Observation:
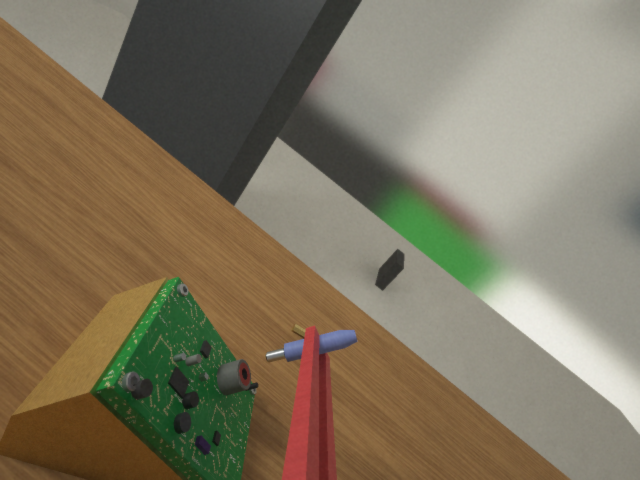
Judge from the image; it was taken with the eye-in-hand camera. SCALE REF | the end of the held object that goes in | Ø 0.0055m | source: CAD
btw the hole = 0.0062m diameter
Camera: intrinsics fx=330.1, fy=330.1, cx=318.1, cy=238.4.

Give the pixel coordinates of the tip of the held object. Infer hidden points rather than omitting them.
(266, 357)
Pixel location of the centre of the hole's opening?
(244, 374)
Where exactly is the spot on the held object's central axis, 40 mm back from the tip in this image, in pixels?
(339, 339)
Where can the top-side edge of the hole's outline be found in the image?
(243, 368)
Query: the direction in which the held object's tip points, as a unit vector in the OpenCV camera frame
[-0.96, 0.26, 0.08]
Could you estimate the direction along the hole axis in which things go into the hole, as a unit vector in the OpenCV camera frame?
[-0.94, 0.32, 0.14]
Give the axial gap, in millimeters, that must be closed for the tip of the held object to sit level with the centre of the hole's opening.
15.9 mm
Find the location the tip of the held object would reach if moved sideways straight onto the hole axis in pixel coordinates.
(271, 366)
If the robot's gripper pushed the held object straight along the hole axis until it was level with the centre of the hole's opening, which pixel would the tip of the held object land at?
(239, 365)
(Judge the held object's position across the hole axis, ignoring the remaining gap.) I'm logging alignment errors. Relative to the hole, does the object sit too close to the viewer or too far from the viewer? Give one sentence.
It sits too close to the viewer.
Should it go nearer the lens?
No
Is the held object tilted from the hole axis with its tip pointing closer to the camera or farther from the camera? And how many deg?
Closer, 5°
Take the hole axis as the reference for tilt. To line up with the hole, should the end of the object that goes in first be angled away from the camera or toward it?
away
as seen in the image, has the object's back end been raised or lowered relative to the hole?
it's been lowered.
